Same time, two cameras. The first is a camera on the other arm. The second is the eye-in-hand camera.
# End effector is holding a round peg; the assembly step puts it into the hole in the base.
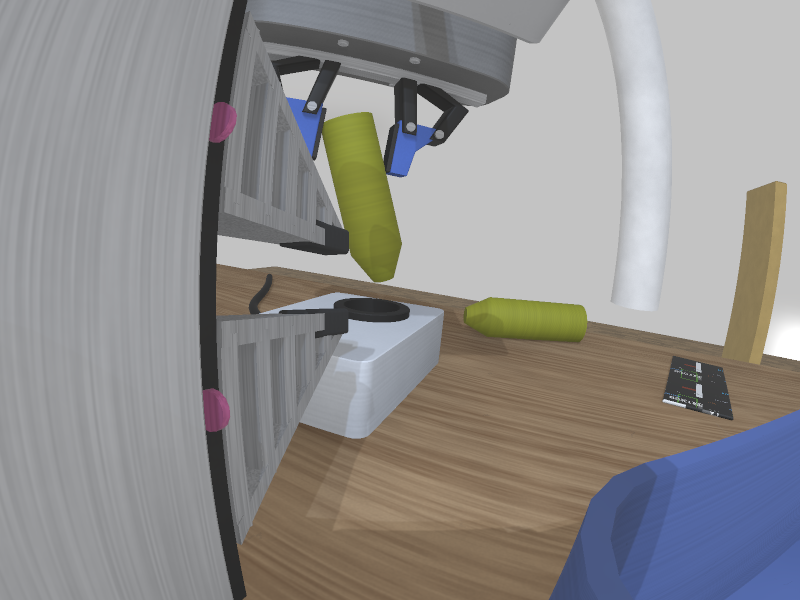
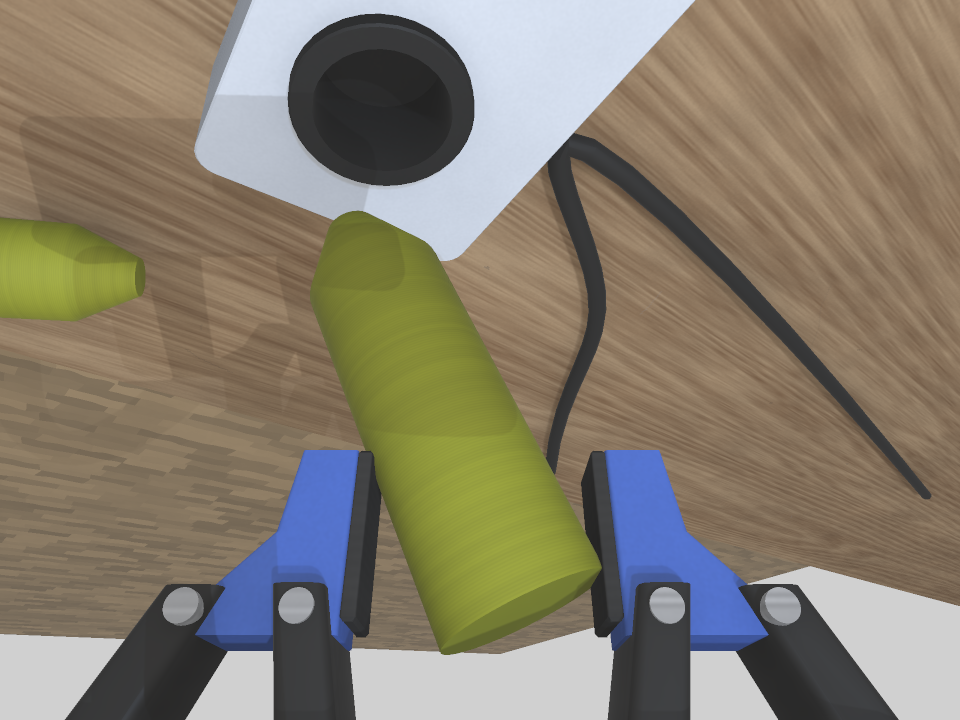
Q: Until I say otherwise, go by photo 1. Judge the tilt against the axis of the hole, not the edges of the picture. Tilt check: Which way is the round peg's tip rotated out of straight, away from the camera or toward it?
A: The tip is rotated 3° away from the camera.
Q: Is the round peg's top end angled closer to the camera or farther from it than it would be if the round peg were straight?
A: It's angled closer to the camera.
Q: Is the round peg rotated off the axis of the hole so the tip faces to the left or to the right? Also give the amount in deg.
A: Right, 18°
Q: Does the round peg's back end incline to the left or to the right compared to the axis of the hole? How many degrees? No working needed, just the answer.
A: Left, 18°
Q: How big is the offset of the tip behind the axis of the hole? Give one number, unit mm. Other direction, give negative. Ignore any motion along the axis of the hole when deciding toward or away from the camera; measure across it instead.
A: 22.0
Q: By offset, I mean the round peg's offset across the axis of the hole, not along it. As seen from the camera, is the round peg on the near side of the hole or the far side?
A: far
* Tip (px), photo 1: (383, 279)
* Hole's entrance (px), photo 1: (371, 305)
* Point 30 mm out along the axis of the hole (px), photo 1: (376, 240)
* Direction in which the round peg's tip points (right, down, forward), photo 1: [0.22, 0.94, 0.26]
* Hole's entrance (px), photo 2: (383, 115)
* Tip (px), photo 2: (352, 230)
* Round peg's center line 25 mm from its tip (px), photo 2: (392, 318)
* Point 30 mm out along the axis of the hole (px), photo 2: (386, 228)
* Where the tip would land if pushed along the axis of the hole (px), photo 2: (352, 200)
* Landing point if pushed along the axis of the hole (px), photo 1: (382, 297)
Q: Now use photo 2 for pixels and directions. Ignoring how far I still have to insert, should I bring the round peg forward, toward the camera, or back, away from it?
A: I should bring it forward.
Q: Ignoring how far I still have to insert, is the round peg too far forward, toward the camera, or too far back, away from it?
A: It's too far back.
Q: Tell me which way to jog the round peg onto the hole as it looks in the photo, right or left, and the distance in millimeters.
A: Right, 6.2 millimeters
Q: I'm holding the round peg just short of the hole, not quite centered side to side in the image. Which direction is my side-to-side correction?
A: Rightward.
